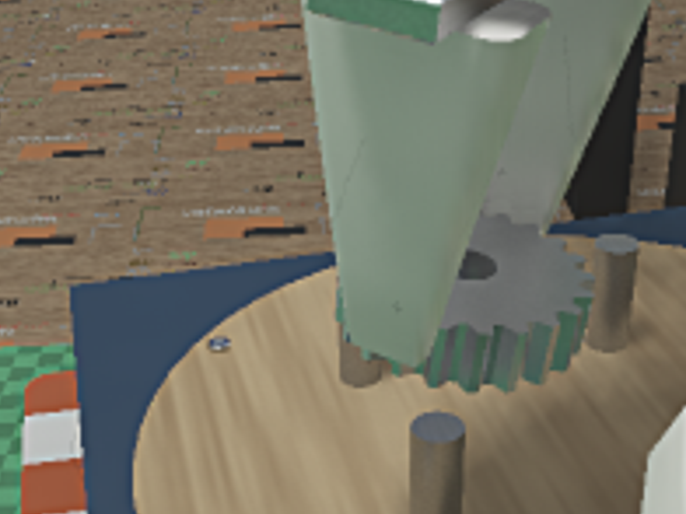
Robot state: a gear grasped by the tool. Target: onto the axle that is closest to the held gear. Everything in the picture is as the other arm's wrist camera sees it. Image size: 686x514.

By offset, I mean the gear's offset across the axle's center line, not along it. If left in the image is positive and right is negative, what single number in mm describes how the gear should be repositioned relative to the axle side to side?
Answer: +3 mm

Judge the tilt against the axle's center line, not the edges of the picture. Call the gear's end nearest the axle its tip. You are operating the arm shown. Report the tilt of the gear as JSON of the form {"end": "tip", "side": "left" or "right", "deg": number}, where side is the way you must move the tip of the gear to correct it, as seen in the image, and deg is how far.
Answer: {"end": "tip", "side": "right", "deg": 7}

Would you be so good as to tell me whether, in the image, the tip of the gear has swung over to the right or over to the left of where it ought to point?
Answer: It has swung 7° over to the left.

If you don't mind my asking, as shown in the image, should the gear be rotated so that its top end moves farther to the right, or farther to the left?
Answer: Its top end should move 7° farther to the left.

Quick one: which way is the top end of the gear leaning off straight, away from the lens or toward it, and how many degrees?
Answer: Toward the lens, 2°

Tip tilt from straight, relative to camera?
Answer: 2° away from the camera.

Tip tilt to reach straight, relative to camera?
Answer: 2° toward the camera.
